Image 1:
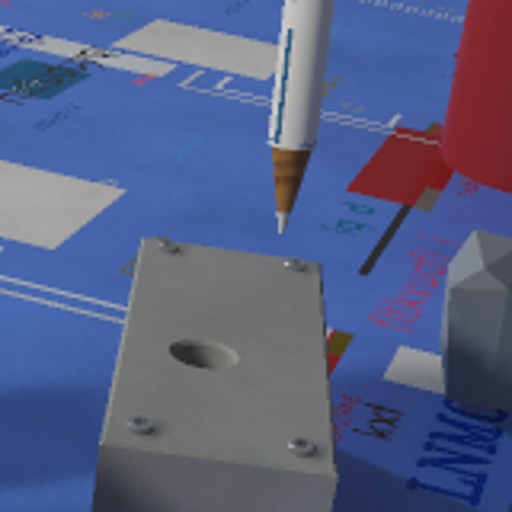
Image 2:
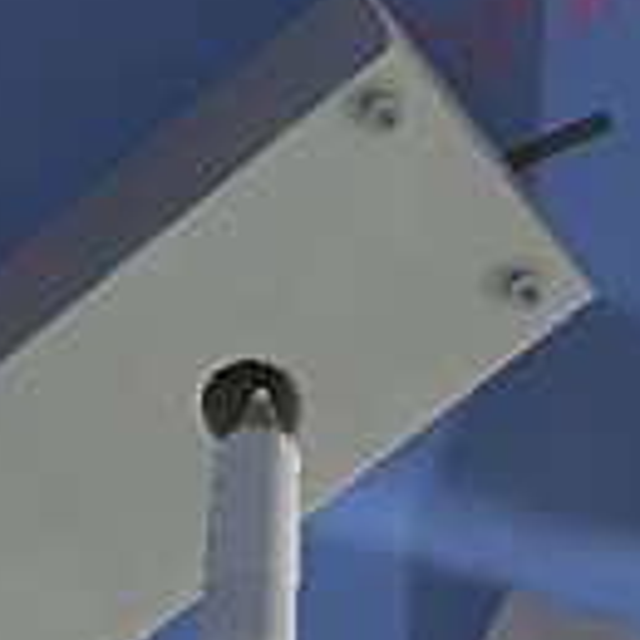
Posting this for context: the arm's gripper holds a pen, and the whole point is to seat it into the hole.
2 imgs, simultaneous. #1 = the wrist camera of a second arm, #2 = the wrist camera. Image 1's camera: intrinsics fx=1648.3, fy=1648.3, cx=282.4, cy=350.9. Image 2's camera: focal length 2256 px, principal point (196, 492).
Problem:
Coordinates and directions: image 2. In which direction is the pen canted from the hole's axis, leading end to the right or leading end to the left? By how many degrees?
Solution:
6° right
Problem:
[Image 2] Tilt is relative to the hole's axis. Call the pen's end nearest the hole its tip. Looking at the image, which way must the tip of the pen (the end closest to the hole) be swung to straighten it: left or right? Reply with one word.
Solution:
left
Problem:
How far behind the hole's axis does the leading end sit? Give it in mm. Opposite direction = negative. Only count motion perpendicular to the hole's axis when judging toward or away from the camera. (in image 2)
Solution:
-11.4
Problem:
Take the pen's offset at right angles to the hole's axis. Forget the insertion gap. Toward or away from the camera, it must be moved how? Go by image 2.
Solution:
Away from the camera
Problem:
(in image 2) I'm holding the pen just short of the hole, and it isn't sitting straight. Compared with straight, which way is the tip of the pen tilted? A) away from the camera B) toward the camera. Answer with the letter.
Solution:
B
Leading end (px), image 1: (281, 233)
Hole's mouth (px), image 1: (204, 353)
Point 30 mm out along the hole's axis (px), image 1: (229, 185)
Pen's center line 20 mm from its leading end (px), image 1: (296, 107)
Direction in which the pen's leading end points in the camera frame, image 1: [-0.12, 0.96, 0.27]
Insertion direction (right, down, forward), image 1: [-0.15, 0.90, 0.40]
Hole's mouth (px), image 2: (248, 407)
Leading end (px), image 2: (261, 391)
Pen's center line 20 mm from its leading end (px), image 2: (254, 496)
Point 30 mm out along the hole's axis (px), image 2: (267, 520)
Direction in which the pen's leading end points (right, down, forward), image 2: [0.05, -0.50, 0.87]
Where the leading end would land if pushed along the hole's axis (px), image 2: (245, 305)
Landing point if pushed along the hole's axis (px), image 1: (257, 378)
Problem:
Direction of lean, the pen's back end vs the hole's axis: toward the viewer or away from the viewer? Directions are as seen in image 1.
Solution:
Away
